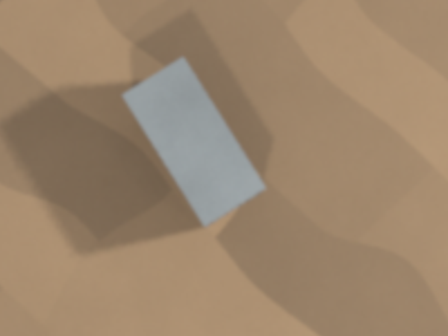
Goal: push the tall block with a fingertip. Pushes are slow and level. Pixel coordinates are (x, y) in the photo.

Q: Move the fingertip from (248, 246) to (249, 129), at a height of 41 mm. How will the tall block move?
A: It slides, and turns counterclockwise by about 30° (seen from above).
